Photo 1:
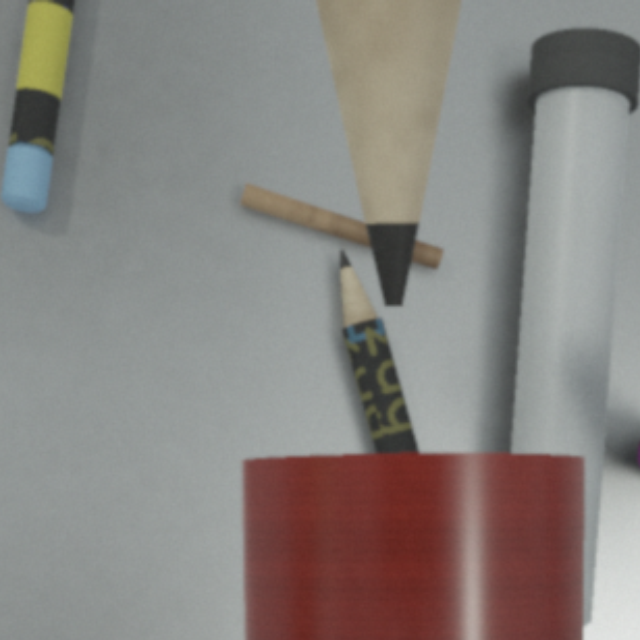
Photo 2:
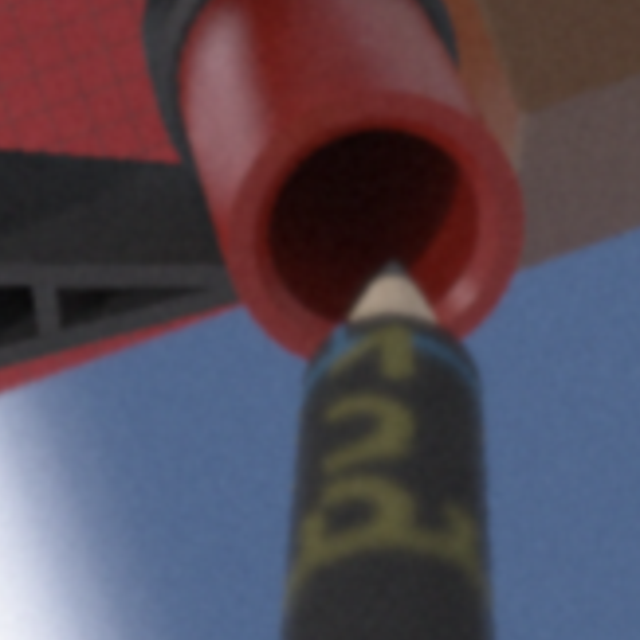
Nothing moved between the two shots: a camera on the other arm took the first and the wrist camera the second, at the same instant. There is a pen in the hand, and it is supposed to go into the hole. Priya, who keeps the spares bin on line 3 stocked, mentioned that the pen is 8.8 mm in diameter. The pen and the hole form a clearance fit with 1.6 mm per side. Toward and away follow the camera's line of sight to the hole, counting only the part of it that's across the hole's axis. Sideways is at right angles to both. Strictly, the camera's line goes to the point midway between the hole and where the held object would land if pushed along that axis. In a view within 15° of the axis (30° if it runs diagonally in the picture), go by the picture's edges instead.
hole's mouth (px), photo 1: [412, 459]
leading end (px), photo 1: [393, 306]
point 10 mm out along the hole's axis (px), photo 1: [411, 255]
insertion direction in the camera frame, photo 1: [0.01, 1.00, 0.07]
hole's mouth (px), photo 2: [376, 235]
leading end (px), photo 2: [393, 271]
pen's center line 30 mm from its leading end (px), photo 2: [389, 530]
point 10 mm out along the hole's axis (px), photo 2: [405, 303]
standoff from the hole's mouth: 7.5 mm
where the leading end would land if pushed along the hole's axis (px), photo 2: [372, 221]
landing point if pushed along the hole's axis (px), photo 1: [394, 459]
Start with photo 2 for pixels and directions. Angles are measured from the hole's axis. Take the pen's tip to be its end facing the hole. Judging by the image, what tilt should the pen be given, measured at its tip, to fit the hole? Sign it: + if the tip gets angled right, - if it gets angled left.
-9.0°
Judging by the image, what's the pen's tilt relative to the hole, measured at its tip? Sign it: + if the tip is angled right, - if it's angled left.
9.0°
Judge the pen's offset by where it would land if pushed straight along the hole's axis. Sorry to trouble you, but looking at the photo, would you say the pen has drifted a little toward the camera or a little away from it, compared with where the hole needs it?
toward
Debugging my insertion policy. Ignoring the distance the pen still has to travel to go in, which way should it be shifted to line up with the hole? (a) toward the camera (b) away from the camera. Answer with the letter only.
b
